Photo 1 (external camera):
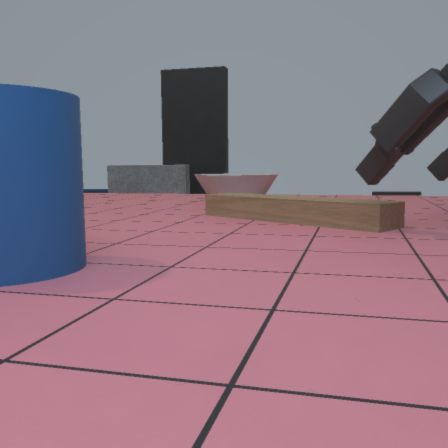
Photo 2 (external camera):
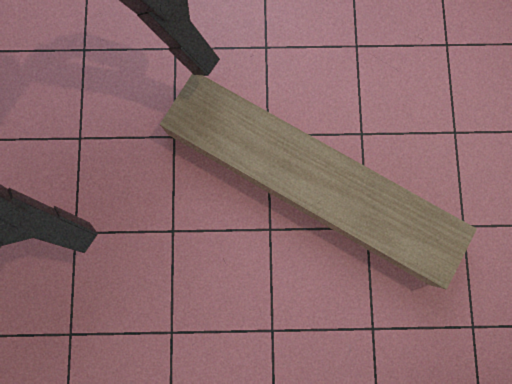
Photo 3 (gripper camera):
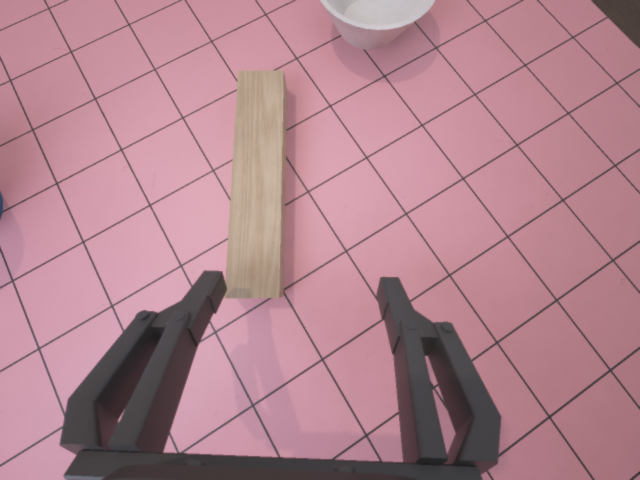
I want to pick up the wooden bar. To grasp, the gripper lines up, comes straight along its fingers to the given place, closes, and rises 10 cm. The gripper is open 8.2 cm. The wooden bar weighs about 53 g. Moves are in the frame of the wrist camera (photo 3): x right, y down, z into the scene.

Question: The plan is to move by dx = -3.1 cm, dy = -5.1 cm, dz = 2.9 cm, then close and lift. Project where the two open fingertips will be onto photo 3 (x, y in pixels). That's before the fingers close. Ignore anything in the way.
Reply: [195, 195] and [320, 199]

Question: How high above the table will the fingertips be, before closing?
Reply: 1.4 cm

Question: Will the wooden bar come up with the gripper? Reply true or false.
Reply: true

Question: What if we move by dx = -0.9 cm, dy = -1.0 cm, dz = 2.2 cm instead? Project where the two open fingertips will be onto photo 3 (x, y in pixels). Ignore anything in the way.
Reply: [225, 259] and [355, 263]

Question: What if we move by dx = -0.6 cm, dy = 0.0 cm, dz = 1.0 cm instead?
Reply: [221, 277] and [363, 282]

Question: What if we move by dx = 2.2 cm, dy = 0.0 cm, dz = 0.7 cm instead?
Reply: [269, 278] and [414, 283]
